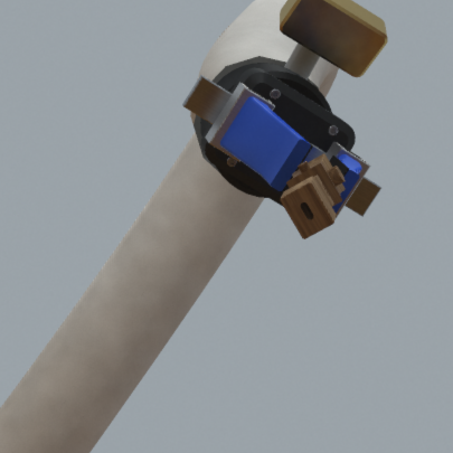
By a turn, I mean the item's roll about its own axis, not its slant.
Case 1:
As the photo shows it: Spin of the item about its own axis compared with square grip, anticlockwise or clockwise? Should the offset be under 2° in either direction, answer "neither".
clockwise

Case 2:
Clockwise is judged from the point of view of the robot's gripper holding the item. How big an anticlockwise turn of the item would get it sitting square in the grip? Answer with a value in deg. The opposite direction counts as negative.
-25

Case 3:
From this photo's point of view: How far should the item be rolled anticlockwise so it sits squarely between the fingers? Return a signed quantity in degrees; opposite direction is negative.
25

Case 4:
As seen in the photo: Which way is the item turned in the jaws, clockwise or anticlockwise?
clockwise
